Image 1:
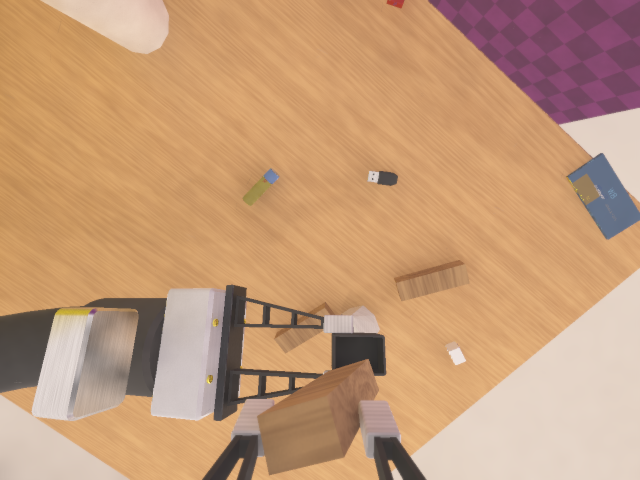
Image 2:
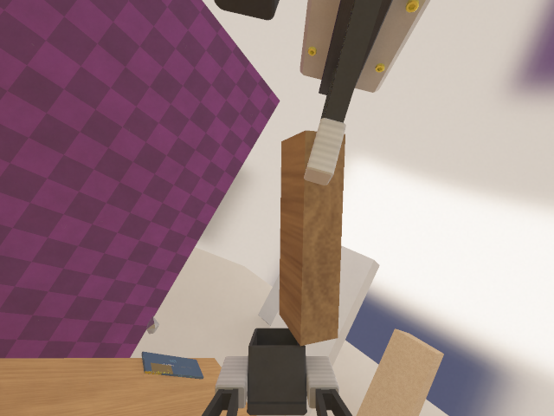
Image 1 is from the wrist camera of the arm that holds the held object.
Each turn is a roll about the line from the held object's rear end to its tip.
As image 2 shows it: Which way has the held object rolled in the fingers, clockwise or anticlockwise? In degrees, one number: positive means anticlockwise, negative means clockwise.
19

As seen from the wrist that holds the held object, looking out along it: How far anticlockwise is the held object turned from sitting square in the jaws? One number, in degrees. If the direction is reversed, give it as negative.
19

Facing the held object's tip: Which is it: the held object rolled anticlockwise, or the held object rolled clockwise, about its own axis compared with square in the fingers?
clockwise
